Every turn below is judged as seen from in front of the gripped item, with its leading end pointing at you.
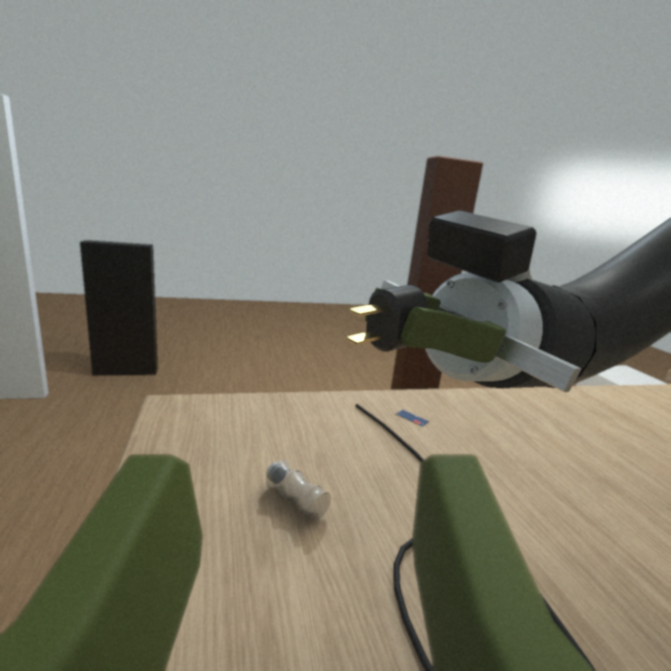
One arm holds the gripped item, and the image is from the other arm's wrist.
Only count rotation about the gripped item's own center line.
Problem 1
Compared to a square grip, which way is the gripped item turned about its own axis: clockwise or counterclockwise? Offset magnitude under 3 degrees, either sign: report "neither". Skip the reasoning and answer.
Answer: Counterclockwise

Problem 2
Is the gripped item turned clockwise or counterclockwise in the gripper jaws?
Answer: Counterclockwise
